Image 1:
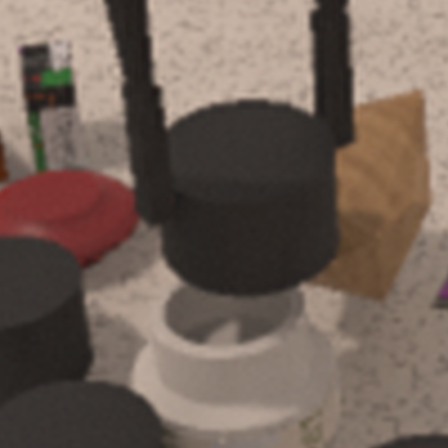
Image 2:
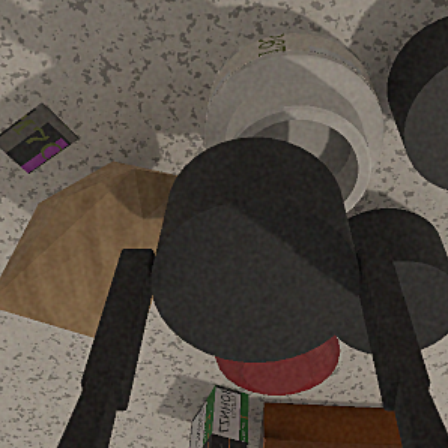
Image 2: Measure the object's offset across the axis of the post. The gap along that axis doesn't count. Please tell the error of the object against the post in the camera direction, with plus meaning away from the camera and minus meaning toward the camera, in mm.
+4 mm
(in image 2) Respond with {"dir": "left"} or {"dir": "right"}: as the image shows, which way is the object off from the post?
{"dir": "left"}
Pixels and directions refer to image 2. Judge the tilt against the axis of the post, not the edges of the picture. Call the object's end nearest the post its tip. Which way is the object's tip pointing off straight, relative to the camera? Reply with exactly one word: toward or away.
away
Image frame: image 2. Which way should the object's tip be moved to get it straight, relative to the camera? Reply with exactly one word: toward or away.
toward
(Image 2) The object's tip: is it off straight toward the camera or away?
Away, by 4°.
